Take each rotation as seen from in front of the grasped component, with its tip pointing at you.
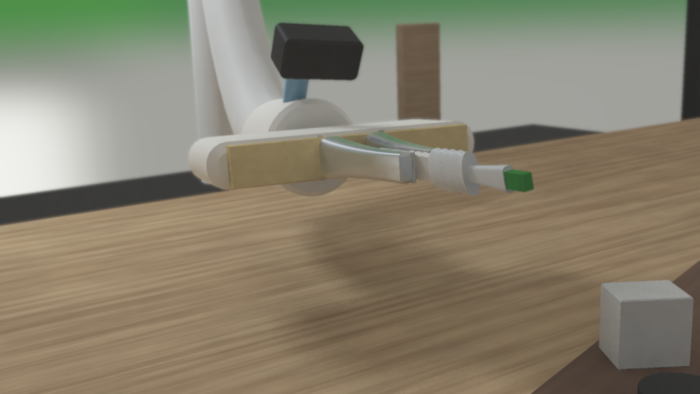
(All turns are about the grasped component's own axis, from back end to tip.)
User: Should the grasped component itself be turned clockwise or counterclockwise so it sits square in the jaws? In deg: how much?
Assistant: clockwise, 8°
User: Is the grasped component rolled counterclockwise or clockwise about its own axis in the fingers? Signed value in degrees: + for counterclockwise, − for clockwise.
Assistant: 8
